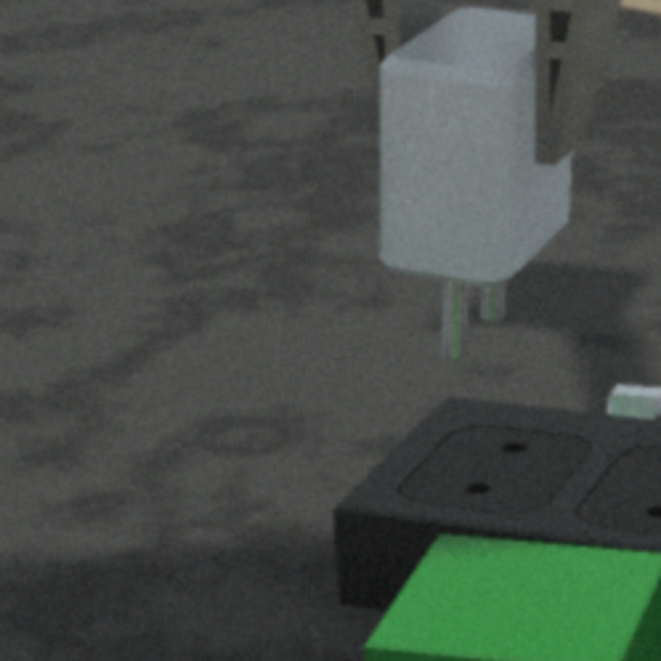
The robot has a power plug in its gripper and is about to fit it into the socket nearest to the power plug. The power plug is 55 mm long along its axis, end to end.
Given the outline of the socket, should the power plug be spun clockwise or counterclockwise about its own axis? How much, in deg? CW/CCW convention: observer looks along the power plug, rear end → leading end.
0°

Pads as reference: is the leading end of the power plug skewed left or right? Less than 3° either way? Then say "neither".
neither

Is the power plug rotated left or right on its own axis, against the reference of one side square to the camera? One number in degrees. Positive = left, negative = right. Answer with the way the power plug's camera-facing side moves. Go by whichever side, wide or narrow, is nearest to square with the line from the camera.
21

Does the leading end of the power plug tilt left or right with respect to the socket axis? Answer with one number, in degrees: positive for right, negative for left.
-4

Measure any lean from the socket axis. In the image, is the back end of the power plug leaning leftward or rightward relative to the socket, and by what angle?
Rightward, 4°

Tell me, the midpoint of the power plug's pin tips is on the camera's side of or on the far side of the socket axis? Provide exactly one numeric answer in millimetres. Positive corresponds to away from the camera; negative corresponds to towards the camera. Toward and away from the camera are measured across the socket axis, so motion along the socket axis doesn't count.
-5.0

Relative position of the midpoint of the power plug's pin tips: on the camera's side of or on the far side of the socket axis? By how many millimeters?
5.0 mm to the camera's side

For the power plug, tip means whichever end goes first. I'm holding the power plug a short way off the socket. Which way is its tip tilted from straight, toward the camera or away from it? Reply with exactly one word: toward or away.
away
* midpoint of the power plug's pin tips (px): (473,337)
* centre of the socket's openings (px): (496,468)
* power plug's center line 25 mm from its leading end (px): (477,205)
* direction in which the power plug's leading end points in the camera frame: [-0.01, 0.87, 0.49]
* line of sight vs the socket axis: 66°
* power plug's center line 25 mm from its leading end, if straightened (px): (467,203)
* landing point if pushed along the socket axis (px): (480,480)
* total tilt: 5°
